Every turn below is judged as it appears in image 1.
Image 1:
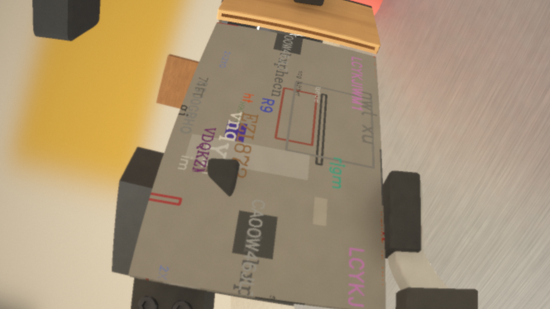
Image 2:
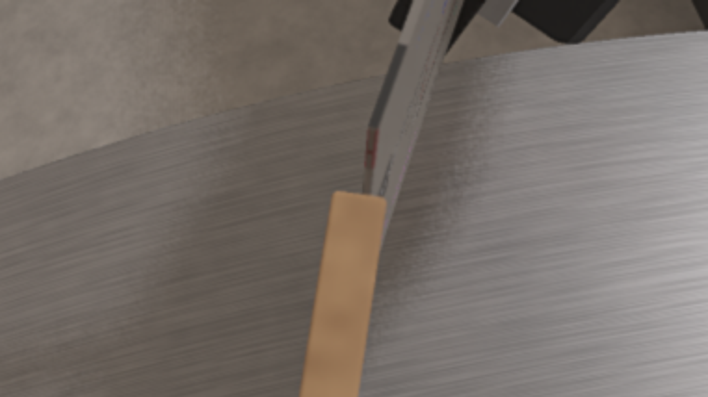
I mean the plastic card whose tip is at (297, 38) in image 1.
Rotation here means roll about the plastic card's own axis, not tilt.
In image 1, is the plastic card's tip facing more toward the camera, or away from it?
away
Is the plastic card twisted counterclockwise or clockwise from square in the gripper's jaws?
clockwise
